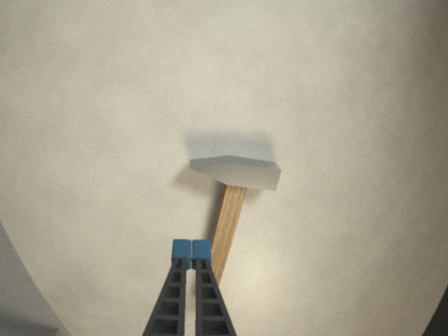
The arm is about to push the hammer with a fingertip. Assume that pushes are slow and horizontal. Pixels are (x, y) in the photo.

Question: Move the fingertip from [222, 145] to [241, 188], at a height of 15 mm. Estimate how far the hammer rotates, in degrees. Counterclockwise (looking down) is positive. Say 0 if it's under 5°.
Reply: 0
